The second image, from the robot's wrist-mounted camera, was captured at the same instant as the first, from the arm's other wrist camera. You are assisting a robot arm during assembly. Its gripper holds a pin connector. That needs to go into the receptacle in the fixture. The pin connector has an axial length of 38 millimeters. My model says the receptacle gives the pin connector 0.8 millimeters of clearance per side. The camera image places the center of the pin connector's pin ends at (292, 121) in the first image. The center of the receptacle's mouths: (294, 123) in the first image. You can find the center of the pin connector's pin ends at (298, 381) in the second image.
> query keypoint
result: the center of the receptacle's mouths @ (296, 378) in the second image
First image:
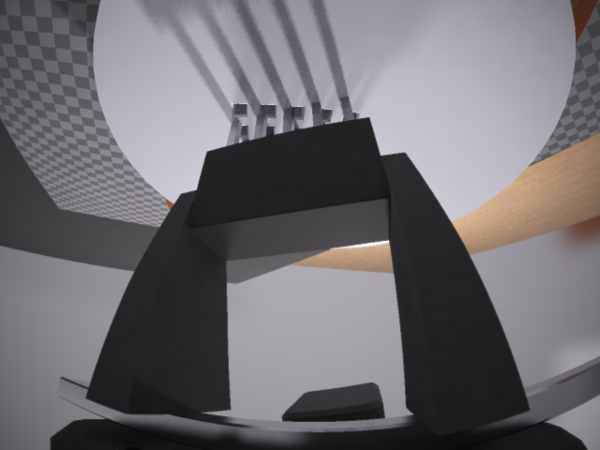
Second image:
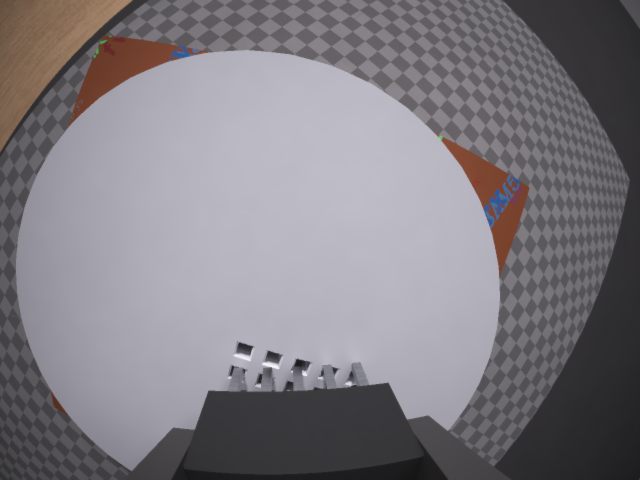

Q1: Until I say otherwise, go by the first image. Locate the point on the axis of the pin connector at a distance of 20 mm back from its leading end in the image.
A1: (292, 171)

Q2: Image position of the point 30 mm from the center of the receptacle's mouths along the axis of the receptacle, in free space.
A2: (294, 206)

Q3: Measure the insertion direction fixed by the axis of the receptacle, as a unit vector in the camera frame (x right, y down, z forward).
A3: [-0.01, -0.85, 0.53]

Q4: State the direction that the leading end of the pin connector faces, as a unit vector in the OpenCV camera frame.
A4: [-0.01, -0.85, 0.53]

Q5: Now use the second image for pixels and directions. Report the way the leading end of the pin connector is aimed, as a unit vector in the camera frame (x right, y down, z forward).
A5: [-0.09, -0.18, 0.98]

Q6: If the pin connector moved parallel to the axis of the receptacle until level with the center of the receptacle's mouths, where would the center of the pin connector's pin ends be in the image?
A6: (298, 381)

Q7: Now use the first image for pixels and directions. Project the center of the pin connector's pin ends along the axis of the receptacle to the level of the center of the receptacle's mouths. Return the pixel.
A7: (292, 121)

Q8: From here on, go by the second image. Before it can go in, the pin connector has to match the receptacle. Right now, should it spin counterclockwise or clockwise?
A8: clockwise

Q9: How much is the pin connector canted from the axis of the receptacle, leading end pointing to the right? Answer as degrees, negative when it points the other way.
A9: 0
